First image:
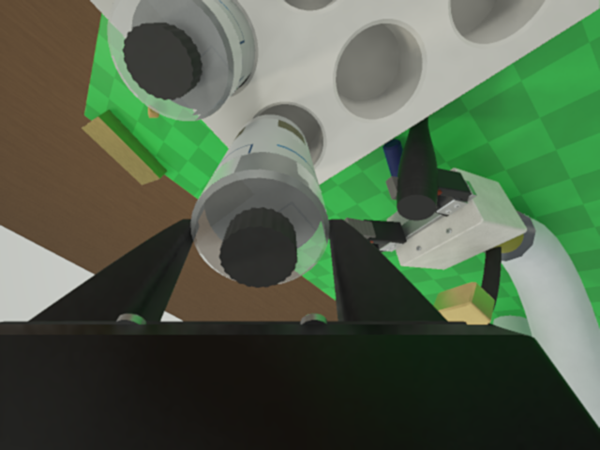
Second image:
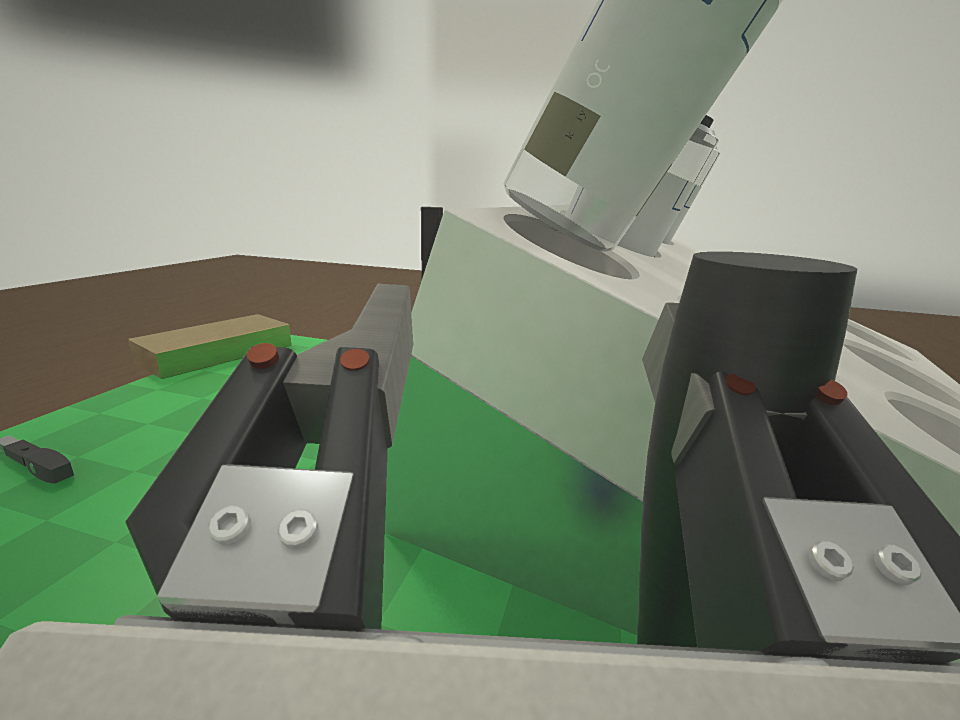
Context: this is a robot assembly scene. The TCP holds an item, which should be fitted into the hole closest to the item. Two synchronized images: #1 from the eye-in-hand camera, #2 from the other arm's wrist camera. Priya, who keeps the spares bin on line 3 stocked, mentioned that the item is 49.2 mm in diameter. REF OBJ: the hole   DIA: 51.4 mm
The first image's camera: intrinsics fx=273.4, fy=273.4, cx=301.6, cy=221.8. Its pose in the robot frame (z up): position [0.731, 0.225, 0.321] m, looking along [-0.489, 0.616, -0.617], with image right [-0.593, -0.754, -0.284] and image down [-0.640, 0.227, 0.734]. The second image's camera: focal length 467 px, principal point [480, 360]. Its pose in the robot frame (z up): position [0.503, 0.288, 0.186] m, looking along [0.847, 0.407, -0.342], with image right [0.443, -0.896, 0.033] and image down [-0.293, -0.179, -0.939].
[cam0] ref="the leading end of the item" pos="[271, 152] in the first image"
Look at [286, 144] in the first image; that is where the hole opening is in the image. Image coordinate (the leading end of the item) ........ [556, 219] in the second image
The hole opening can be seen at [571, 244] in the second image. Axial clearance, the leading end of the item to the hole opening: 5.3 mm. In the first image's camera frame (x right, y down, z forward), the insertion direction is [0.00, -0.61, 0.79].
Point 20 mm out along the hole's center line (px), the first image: [285, 156]
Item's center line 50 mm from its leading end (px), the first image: [268, 179]
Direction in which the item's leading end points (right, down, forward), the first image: [-0.06, -0.51, 0.86]
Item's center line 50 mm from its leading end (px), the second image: [636, 85]
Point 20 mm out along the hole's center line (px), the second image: [596, 192]
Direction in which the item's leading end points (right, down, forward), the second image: [-0.47, 0.77, 0.44]
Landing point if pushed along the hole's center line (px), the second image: [550, 232]
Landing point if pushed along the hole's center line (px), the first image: [272, 149]

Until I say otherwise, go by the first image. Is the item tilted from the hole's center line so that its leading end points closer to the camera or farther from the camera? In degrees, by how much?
Farther, 7°

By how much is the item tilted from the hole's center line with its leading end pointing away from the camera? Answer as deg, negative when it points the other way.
7

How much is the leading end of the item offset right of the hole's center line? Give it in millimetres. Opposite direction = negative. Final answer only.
-8.9

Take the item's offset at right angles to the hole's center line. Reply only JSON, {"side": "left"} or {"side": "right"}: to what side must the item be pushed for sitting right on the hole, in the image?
{"side": "right"}

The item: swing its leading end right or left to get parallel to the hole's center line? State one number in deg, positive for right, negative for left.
2

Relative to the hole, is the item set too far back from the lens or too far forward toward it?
Too far back from the lens, 5.6 mm.

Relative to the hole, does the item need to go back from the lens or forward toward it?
Forward toward the lens, 5.6 mm.

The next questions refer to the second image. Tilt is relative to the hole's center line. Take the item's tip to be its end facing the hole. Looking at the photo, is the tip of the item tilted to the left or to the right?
To the left.

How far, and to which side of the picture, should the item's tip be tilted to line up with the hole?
7° to the right

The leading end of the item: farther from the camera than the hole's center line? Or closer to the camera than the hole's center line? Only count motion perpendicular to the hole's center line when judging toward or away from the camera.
Farther
